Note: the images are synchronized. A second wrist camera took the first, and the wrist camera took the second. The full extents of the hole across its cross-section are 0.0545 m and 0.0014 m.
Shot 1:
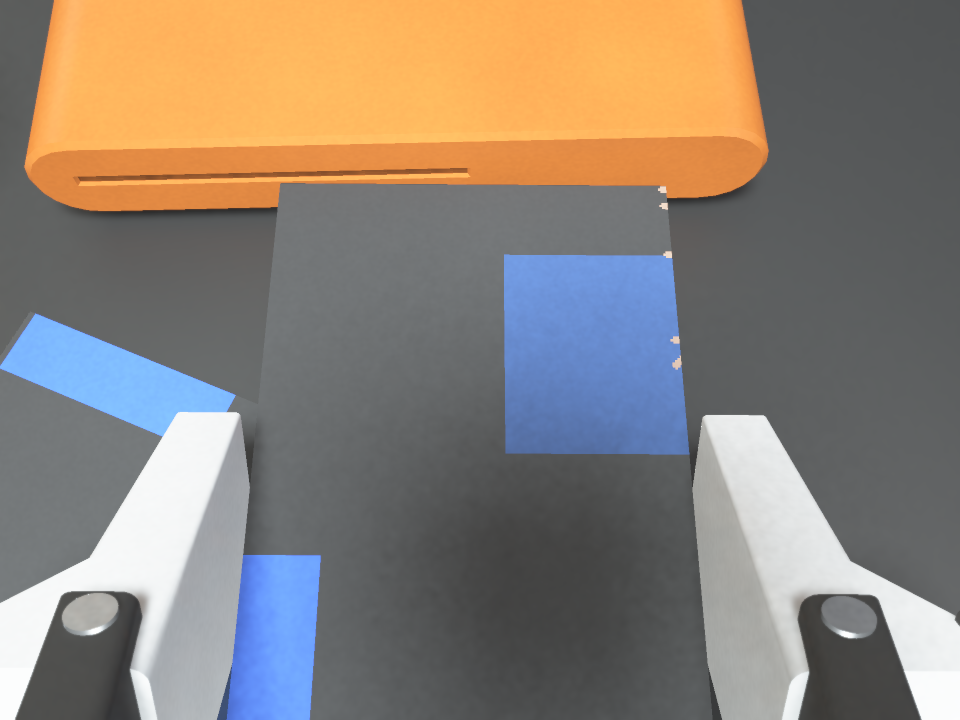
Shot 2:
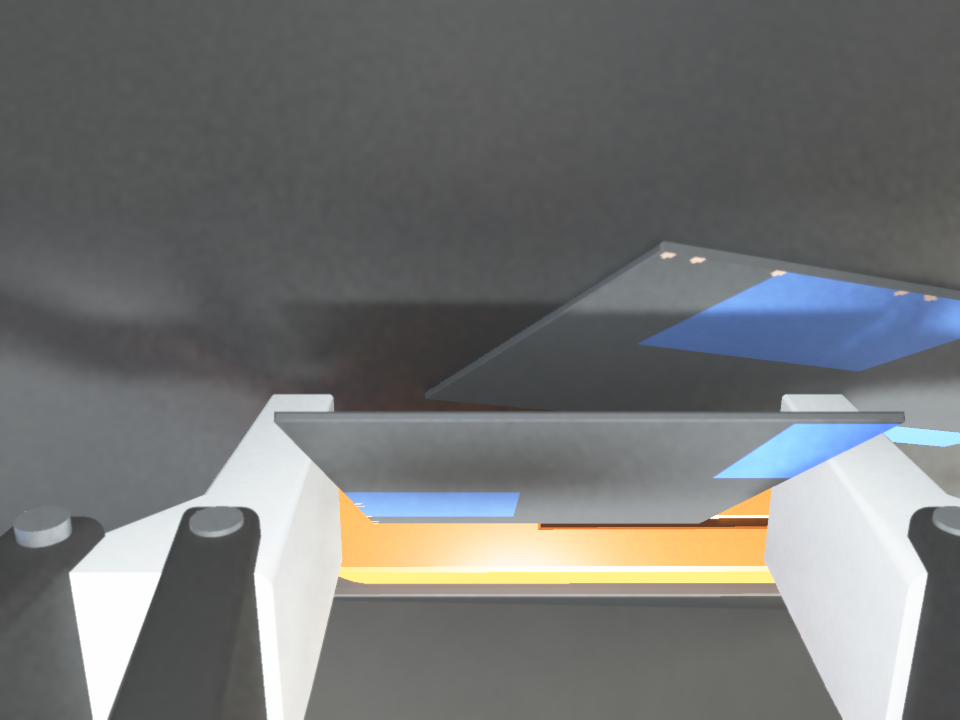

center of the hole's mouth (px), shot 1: (273, 176)
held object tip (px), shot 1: (473, 185)
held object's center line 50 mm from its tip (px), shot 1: (471, 534)
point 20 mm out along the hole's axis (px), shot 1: (266, 303)
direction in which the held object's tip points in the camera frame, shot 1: [0.00, -0.91, 0.42]
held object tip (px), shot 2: (536, 521)
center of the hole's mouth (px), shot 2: (703, 522)
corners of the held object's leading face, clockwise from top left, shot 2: (382, 518), (689, 518), (690, 523), (382, 523)
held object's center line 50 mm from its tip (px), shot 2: (558, 477)
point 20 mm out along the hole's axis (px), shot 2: (726, 507)
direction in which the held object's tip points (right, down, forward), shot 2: [0.00, 0.26, 0.97]
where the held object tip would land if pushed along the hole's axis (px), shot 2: (535, 522)
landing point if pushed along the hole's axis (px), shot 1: (472, 172)
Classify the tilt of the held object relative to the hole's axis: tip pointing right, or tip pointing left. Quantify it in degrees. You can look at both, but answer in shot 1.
right, 2°
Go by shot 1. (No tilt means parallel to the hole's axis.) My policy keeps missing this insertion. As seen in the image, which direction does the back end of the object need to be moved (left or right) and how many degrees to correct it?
Right, 2 degrees
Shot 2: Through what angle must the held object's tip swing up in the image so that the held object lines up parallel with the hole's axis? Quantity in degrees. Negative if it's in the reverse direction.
0
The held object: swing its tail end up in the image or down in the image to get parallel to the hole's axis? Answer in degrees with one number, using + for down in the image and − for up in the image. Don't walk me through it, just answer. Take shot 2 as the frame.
0
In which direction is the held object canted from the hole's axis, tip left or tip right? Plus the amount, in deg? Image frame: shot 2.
left, 2°
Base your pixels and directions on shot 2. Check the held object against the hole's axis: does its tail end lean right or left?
right
